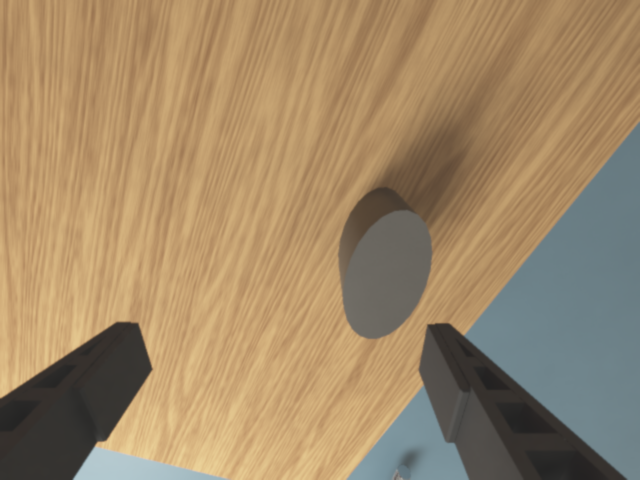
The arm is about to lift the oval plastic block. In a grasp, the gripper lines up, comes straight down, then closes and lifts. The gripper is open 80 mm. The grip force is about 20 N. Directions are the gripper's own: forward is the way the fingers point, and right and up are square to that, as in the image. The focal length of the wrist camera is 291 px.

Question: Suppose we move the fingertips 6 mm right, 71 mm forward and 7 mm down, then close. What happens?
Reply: A finger hits the oval plastic block on the way in.

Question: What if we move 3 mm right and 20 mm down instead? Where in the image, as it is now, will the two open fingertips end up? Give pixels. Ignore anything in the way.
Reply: (172, 395) and (422, 396)

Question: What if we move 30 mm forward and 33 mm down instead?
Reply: (203, 352) and (388, 353)
